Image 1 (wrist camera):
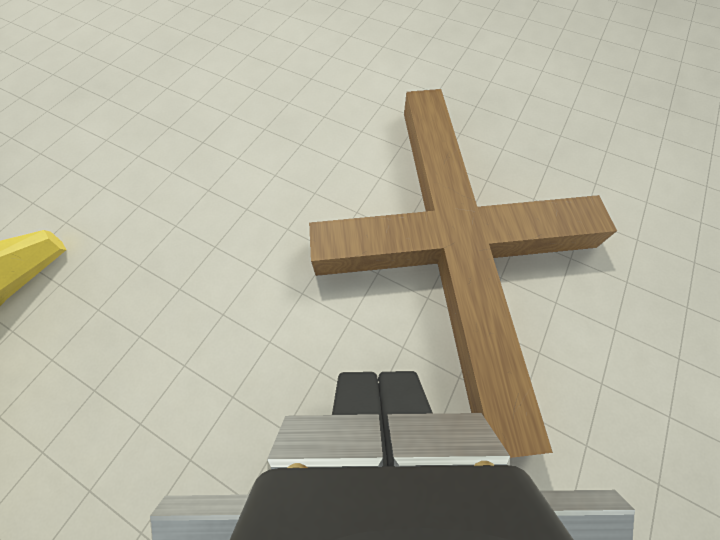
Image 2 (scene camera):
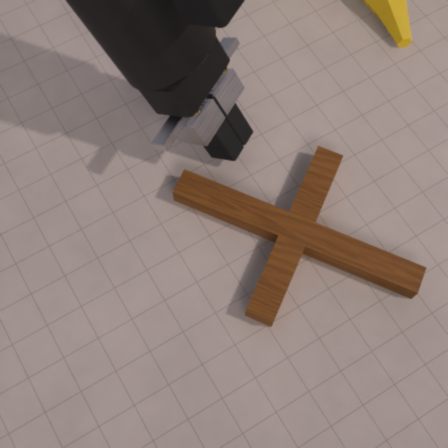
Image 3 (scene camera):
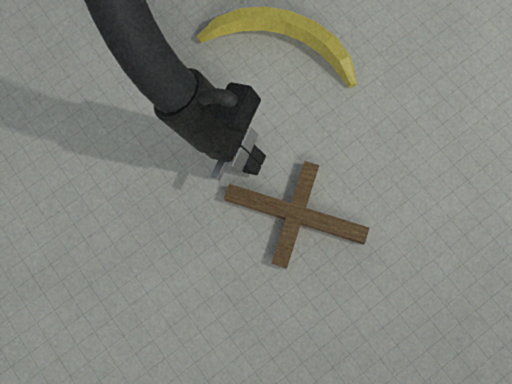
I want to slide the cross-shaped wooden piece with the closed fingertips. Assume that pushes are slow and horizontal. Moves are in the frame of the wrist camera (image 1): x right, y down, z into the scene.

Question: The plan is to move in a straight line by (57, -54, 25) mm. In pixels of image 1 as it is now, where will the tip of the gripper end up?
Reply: (514, 246)

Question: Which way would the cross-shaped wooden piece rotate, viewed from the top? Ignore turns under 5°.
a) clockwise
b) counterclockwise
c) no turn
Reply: b
